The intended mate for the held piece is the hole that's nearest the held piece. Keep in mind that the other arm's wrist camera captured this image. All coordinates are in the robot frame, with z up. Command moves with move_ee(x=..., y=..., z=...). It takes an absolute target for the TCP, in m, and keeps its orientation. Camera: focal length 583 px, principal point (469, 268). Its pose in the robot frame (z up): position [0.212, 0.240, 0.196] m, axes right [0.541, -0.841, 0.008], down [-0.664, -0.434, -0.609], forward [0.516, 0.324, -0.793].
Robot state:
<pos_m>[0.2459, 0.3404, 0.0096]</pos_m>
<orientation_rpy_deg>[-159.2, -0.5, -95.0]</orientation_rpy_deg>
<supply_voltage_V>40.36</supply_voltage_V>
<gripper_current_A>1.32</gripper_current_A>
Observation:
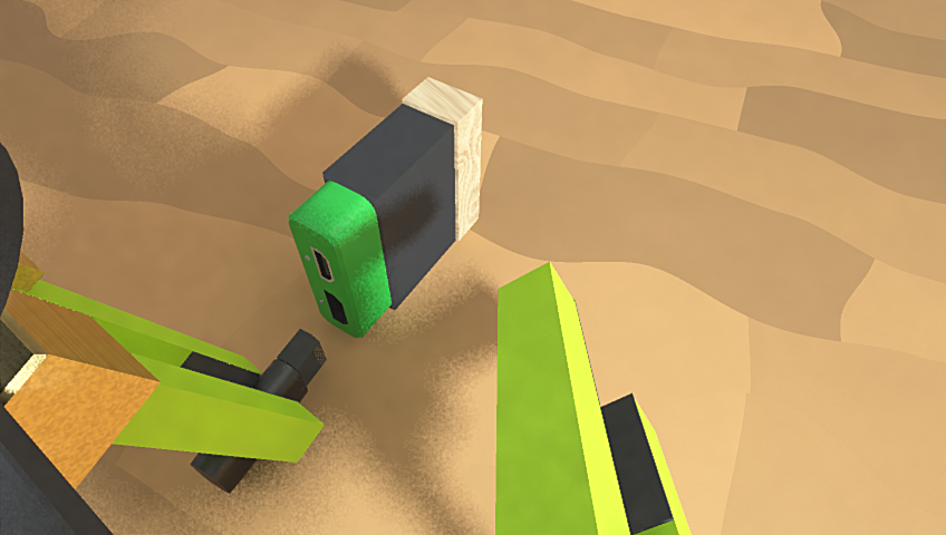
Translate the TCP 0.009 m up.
move_ee(x=0.2459, y=0.3404, z=0.0186)

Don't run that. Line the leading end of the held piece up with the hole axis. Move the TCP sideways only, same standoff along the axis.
move_ee(x=0.2459, y=0.3406, z=0.0159)
